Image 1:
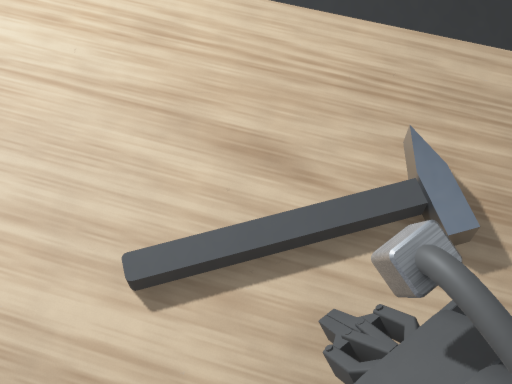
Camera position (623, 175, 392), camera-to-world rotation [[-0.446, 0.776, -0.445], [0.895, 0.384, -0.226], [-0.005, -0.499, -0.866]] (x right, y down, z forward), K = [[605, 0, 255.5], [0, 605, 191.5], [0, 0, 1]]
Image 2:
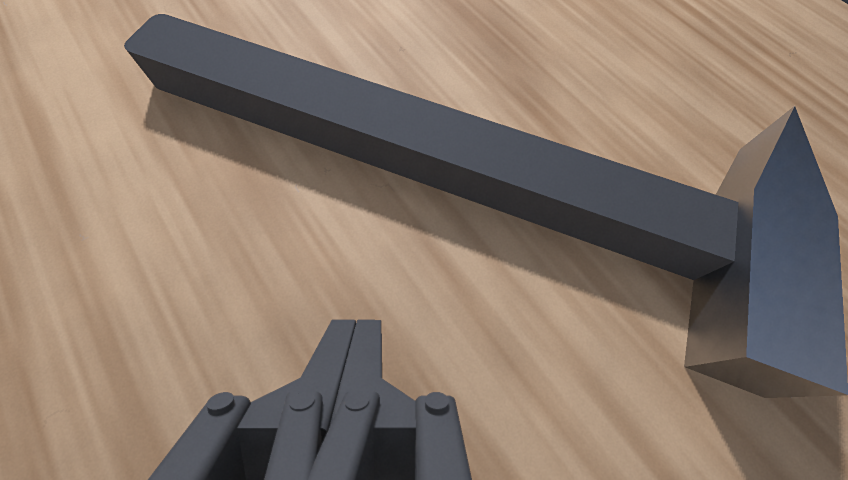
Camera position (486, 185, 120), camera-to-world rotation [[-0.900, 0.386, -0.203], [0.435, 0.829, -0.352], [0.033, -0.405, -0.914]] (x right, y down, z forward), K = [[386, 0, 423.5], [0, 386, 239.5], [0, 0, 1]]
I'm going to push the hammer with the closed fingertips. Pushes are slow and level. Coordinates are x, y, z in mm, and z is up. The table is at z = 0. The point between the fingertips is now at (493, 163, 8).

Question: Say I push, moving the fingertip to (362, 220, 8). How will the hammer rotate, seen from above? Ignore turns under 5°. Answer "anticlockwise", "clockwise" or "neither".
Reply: anticlockwise
